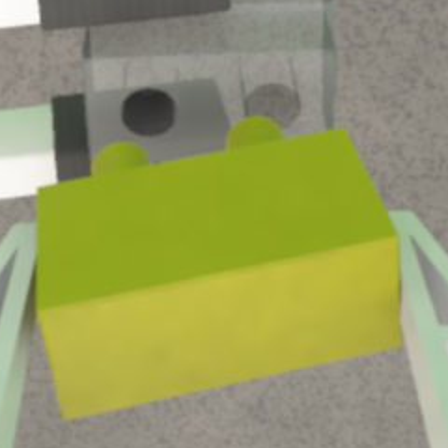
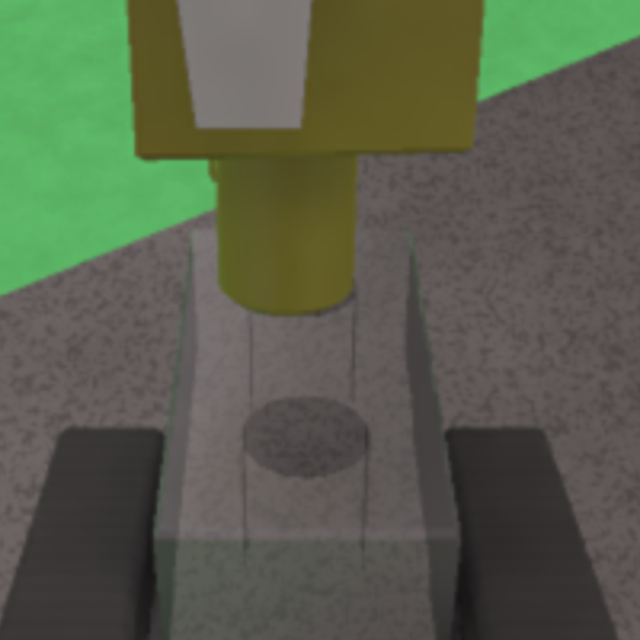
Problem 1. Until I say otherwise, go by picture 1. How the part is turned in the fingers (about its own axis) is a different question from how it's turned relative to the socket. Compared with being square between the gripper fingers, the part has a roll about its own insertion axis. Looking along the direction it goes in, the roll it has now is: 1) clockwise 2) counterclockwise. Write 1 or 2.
2

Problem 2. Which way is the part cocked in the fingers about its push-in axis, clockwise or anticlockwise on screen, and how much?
anticlockwise, 5°

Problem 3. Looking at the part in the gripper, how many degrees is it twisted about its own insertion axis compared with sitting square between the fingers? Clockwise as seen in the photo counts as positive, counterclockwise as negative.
-5°

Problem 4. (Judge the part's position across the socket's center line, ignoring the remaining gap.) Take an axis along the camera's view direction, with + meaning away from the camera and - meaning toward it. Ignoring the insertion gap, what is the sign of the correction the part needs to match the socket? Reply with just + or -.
+

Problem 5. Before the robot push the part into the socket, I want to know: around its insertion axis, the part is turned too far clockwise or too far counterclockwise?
Too far counterclockwise

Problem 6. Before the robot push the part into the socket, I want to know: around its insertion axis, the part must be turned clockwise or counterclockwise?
Clockwise

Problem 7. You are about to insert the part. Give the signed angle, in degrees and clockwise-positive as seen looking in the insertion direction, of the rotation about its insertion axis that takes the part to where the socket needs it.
+5°

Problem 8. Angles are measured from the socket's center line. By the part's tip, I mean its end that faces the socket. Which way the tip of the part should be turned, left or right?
It should be turned to the right.

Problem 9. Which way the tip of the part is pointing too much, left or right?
It points too much to the left.

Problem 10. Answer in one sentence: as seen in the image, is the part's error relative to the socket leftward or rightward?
Its error is leftward.
